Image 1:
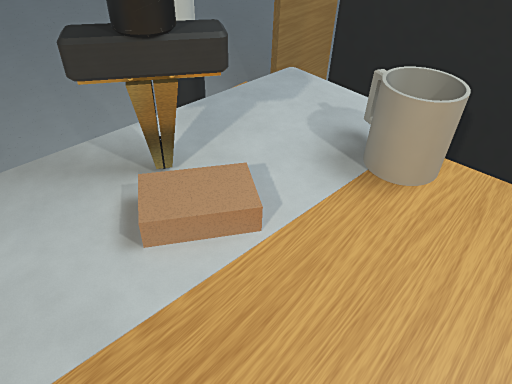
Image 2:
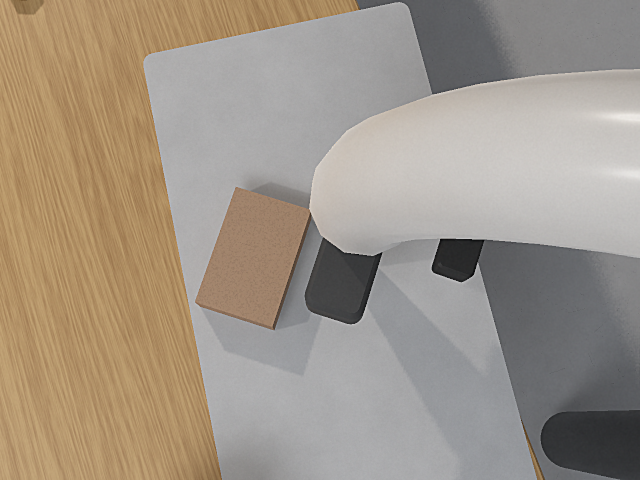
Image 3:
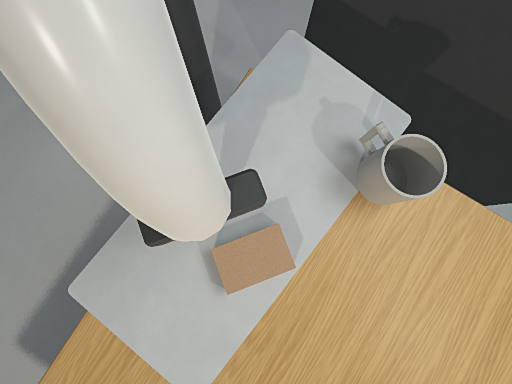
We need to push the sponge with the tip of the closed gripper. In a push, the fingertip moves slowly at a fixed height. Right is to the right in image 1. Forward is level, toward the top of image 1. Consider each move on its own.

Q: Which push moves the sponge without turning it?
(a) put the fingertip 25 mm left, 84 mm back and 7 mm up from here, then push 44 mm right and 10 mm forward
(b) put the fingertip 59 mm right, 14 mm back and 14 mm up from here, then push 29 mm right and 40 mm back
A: (a)

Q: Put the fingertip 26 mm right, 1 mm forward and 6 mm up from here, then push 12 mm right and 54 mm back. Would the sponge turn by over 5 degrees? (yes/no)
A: no

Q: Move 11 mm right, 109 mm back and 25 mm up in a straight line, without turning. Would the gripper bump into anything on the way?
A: Yes.

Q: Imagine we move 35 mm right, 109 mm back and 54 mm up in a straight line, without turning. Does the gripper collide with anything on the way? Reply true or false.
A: true

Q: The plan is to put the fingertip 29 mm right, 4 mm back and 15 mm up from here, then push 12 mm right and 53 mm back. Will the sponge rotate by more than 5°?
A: No

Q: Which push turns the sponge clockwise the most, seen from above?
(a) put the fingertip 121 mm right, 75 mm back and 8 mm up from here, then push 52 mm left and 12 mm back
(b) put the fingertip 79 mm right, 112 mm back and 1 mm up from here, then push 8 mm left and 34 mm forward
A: (a)
